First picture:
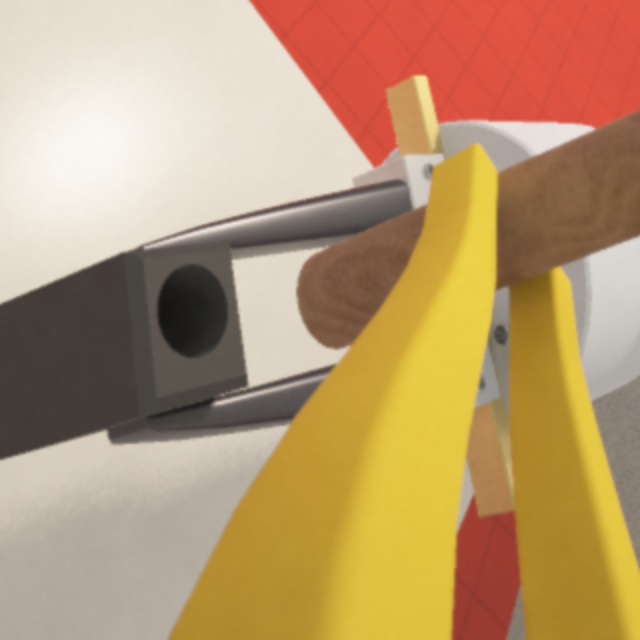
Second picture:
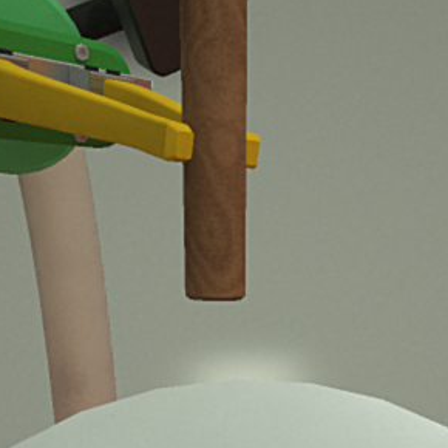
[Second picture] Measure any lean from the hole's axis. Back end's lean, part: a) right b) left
a
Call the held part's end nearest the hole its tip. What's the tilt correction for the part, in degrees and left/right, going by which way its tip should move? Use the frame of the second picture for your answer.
2° right
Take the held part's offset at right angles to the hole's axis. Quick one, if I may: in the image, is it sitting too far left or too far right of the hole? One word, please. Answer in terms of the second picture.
left
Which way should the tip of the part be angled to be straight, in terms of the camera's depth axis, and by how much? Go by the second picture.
Away from the camera, 2°
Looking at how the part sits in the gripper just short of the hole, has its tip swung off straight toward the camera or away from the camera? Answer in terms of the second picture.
Its tip has swung 2° toward the camera.
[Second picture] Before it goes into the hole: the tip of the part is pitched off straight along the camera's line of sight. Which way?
Toward the lens
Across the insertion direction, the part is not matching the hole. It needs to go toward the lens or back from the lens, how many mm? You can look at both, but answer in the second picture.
Back from the lens, 2.0 mm.
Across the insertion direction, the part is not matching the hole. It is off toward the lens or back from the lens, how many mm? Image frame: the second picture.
Toward the lens, 2.0 mm.
